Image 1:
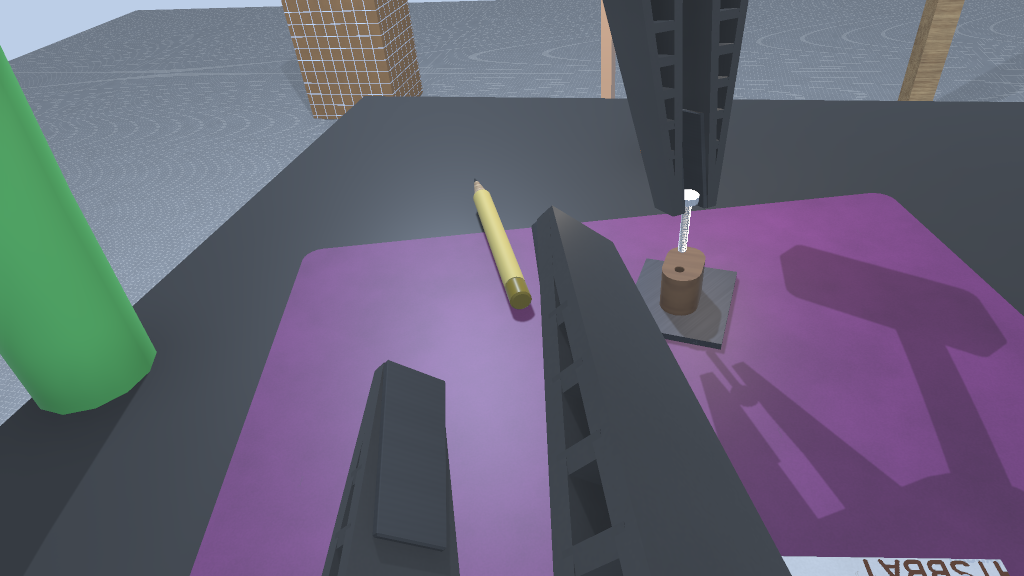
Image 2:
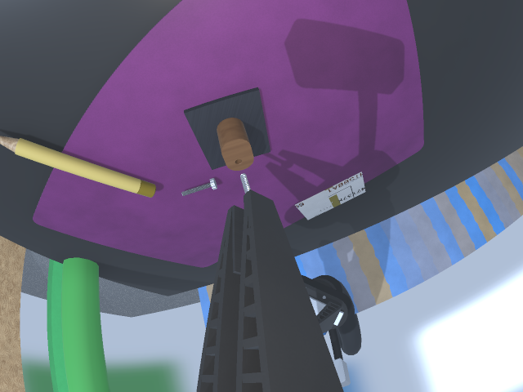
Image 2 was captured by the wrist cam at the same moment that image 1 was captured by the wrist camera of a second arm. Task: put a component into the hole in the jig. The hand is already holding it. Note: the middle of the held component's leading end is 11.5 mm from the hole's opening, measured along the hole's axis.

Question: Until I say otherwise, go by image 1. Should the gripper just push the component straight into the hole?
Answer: Yes. It's lined up and straight, so push it straight in.

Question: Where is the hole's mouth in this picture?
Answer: (679, 269)

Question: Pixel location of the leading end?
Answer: (681, 250)

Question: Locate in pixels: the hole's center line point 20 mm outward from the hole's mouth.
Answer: (682, 234)

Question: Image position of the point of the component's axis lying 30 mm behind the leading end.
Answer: (688, 195)

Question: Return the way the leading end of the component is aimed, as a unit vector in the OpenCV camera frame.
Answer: [0.07, 0.78, 0.62]

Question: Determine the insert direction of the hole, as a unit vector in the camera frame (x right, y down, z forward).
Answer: [0.08, 0.80, 0.60]

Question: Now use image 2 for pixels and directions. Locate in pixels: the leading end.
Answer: (242, 175)

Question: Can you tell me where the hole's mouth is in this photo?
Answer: (238, 161)

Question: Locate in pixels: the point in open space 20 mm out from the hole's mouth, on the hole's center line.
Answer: (245, 185)

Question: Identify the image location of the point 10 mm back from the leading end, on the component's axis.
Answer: (246, 187)

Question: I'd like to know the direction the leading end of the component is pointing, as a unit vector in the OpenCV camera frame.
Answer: [-0.28, -0.81, 0.51]

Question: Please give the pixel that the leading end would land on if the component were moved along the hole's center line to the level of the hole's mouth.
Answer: (239, 162)

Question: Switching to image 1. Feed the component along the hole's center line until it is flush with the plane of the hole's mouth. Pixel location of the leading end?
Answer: (680, 269)
